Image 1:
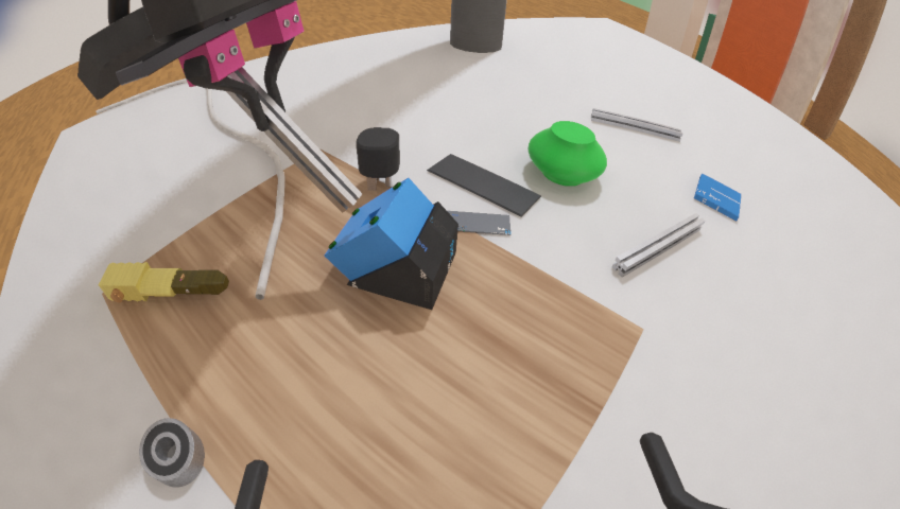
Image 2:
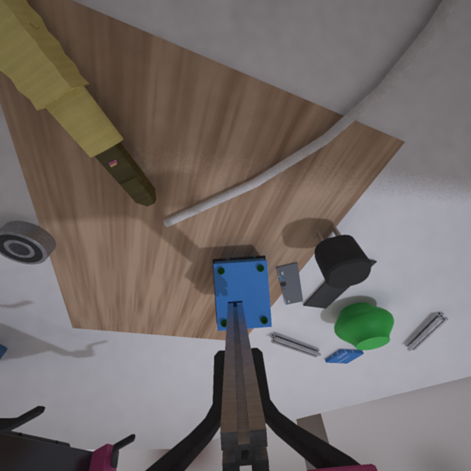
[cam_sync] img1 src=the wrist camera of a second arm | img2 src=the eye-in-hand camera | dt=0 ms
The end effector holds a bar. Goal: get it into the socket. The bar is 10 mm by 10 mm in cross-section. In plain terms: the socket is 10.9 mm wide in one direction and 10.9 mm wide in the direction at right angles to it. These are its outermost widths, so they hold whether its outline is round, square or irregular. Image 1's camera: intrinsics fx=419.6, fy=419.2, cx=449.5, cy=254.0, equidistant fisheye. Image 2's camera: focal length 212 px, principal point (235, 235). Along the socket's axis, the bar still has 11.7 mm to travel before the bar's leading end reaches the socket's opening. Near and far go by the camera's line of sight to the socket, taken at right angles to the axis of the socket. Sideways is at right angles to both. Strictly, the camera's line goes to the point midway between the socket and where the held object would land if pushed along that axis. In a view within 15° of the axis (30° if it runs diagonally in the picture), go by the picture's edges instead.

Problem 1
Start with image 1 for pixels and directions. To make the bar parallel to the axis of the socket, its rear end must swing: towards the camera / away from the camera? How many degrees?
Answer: 0°
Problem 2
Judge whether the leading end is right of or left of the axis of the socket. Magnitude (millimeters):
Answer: 1.7 mm left
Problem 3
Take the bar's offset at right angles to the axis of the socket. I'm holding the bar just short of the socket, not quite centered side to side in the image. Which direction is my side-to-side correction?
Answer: Rightward.
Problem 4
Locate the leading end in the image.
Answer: (352, 203)
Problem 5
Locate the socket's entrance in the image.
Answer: (370, 217)
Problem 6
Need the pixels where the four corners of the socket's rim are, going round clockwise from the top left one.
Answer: (368, 214), (381, 207), (372, 220), (359, 227)
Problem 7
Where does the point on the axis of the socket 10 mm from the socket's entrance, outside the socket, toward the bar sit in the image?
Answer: (357, 203)
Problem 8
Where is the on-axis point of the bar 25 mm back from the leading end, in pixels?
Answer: (318, 168)
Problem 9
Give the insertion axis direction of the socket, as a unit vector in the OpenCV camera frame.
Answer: [0.62, 0.67, 0.41]
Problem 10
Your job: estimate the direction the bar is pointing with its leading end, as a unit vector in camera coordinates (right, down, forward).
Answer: [0.62, 0.67, 0.41]
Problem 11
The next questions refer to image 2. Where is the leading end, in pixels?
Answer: (235, 310)
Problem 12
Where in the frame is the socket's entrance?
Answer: (235, 308)
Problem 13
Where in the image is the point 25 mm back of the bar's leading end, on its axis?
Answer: (236, 324)
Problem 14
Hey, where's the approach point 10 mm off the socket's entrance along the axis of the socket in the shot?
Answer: (235, 313)
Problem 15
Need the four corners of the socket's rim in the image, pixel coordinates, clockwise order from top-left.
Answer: (227, 301), (242, 300), (243, 315), (228, 316)
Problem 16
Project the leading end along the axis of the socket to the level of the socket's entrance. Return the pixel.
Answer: (235, 305)
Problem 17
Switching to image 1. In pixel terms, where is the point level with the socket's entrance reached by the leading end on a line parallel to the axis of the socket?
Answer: (367, 219)
